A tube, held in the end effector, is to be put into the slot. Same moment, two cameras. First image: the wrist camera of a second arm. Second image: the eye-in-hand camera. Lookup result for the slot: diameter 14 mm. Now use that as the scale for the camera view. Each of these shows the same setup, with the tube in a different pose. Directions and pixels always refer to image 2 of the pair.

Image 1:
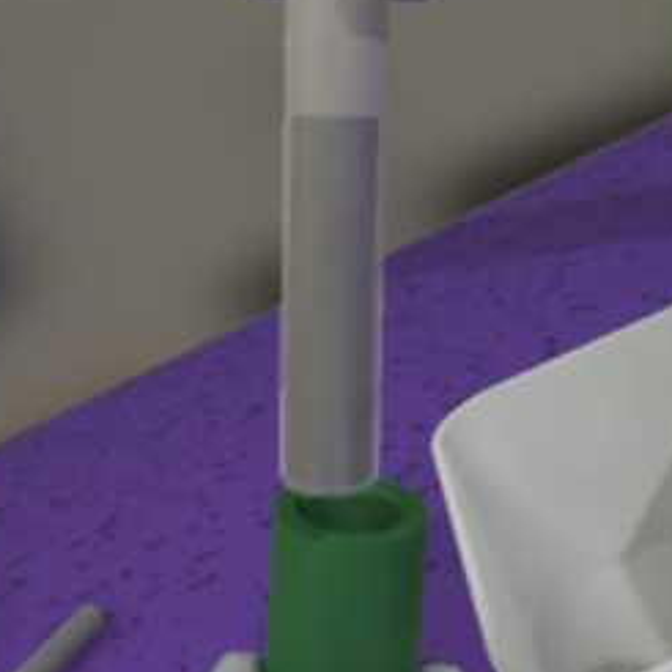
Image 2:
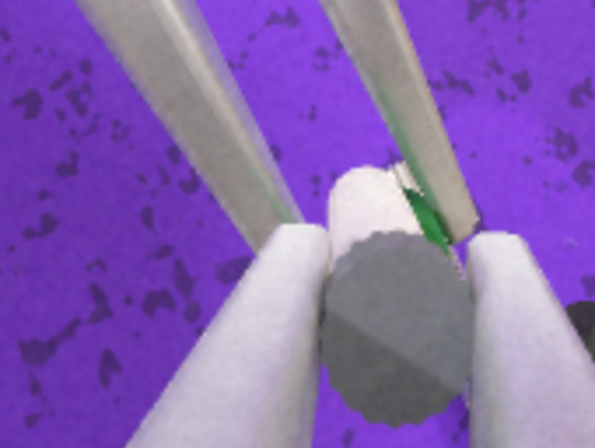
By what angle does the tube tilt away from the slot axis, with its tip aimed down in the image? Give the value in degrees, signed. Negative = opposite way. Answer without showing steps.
-2.1
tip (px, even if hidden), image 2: (366, 209)
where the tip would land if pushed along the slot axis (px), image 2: (367, 203)

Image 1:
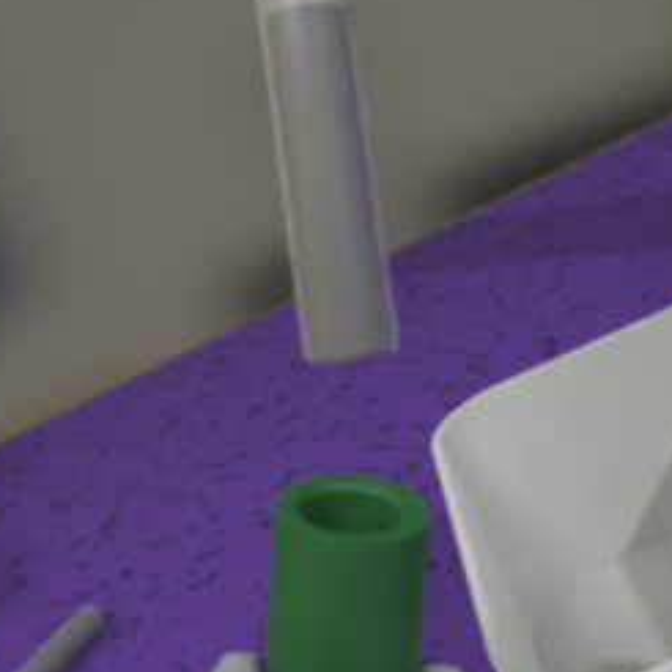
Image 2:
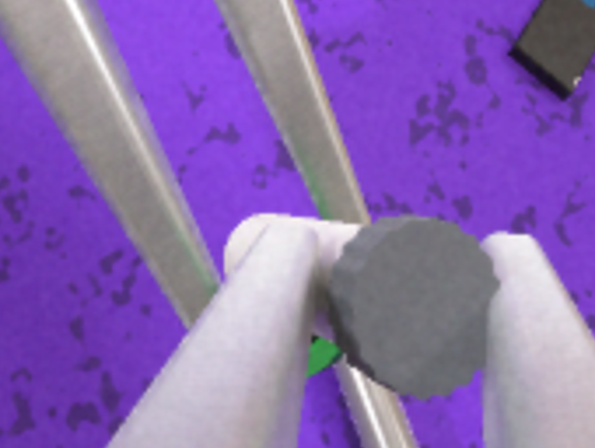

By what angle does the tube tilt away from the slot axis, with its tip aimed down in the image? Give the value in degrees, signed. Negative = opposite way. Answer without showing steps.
-5.3
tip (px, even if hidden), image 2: (263, 258)
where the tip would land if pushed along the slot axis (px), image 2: (276, 265)

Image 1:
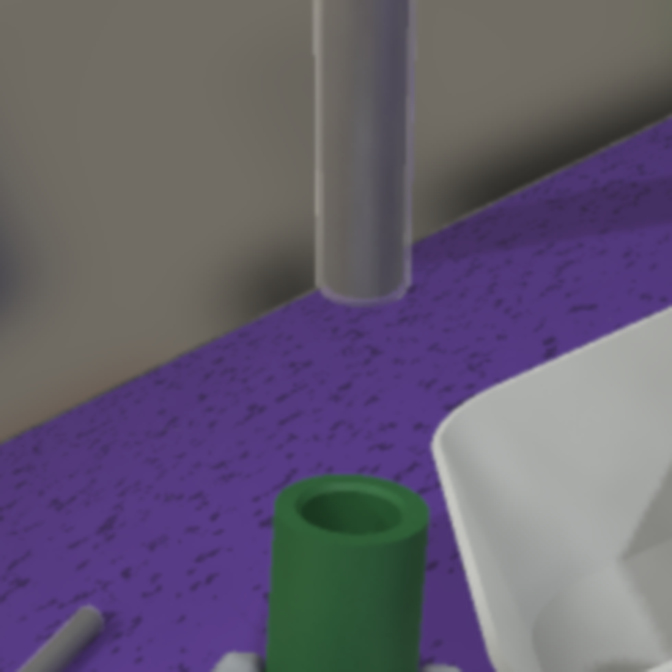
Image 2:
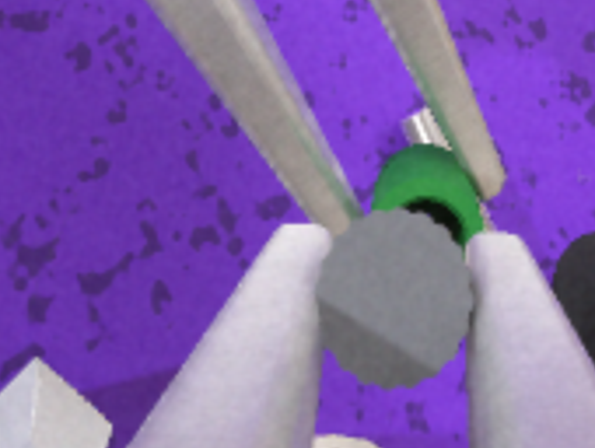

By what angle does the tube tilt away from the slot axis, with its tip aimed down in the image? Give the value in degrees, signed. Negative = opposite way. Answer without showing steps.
11.1
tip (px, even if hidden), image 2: (428, 281)
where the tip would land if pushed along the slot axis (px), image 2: (426, 240)

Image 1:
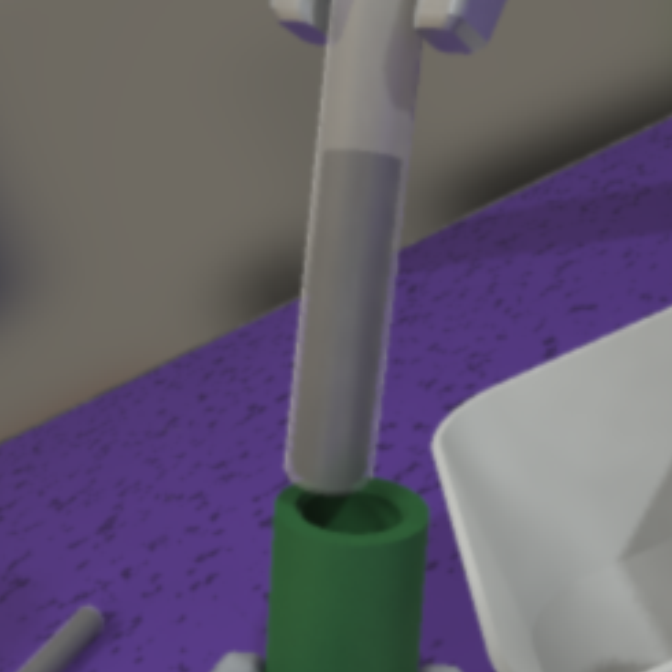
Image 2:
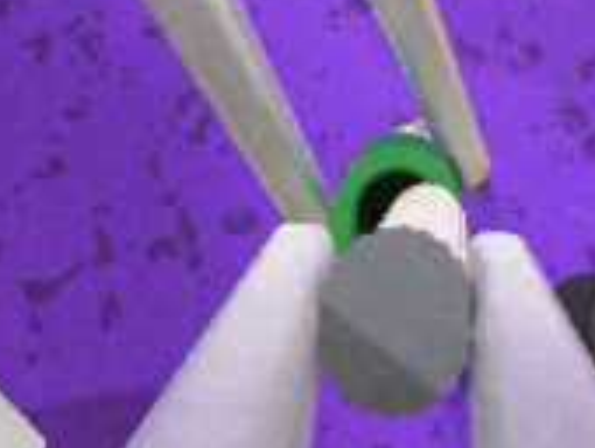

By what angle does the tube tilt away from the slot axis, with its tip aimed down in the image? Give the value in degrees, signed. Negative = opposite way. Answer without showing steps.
0.2
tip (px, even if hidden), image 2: (426, 227)
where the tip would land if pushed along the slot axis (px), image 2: (426, 225)
